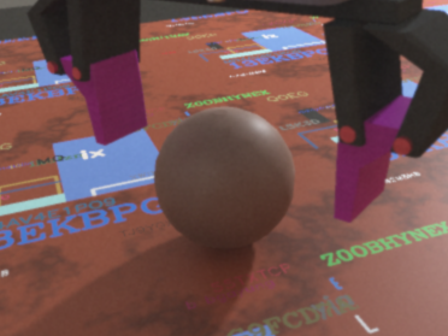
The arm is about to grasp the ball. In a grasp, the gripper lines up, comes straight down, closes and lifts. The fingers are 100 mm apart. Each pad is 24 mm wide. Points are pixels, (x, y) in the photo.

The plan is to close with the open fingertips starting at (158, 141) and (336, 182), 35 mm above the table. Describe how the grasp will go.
It's held firmly, and lifts cleanly.
